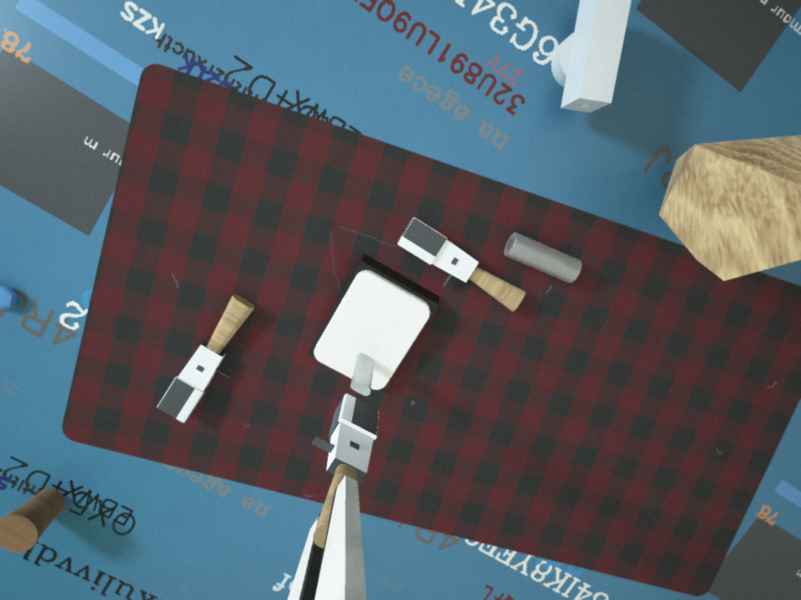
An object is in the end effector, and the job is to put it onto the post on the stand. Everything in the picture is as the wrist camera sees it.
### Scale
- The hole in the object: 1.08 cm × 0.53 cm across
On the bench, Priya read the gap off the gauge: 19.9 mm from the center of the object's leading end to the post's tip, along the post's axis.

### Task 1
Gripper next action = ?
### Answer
It's lined up and straight, so slide it straight on.

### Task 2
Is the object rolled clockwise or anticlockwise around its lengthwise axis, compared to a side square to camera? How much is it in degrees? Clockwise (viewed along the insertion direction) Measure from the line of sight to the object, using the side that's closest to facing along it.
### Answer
Clockwise, 20°
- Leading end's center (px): (356, 410)
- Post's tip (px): (360, 388)
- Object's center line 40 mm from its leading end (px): (346, 470)
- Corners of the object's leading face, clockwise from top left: (346, 392), (379, 409), (367, 428), (334, 411)
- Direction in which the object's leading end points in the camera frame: [0.00, -0.29, 0.96]
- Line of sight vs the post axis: 28°
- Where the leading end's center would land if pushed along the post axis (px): (360, 388)
